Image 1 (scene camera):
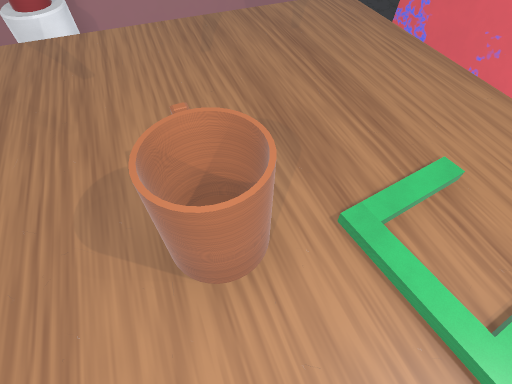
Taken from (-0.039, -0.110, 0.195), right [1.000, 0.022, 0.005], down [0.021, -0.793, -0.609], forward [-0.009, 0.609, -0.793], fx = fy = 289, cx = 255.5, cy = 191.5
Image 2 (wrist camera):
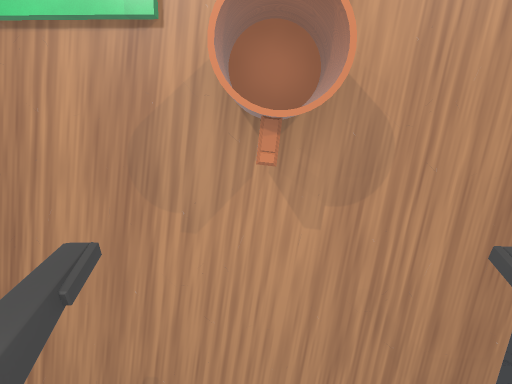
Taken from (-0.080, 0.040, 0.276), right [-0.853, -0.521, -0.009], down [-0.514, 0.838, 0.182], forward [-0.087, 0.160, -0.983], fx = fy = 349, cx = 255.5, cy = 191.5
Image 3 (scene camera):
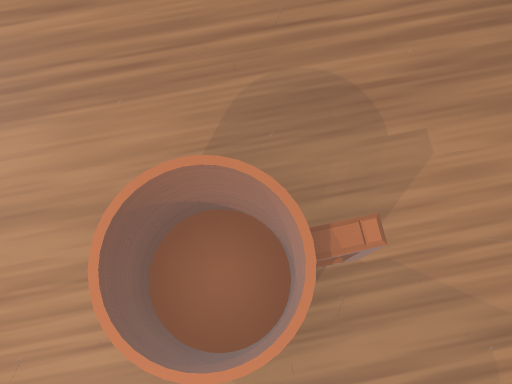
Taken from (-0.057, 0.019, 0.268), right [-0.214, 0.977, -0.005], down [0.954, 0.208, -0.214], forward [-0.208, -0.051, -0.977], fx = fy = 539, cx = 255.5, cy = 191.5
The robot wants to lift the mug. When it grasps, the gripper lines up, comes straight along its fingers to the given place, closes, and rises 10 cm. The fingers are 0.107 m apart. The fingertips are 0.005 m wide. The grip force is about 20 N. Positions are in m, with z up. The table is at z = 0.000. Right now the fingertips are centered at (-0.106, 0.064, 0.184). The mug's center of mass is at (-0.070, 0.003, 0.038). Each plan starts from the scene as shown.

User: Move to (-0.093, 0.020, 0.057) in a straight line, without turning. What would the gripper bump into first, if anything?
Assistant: Nothing

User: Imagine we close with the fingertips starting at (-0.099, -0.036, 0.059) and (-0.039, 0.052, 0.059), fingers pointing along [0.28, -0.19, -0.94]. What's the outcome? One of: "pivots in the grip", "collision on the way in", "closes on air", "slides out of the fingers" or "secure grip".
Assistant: secure grip

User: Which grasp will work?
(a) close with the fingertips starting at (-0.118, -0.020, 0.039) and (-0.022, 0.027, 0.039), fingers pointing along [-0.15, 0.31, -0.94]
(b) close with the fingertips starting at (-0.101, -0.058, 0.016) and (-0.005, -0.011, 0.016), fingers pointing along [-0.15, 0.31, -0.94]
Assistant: (a)

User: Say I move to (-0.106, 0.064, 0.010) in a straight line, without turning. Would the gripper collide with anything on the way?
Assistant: No.

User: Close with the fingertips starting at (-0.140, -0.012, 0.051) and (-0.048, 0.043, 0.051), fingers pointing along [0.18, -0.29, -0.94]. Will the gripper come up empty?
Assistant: No

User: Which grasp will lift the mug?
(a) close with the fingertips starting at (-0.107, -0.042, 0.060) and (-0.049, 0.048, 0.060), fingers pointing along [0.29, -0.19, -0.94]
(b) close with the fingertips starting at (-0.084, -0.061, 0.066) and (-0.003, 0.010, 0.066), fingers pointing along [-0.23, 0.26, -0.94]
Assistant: (a)

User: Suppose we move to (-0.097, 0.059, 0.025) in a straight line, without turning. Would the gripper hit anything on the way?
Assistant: No

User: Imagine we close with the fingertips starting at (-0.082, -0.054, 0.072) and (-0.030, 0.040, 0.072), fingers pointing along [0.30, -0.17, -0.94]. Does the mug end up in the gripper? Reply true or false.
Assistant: true
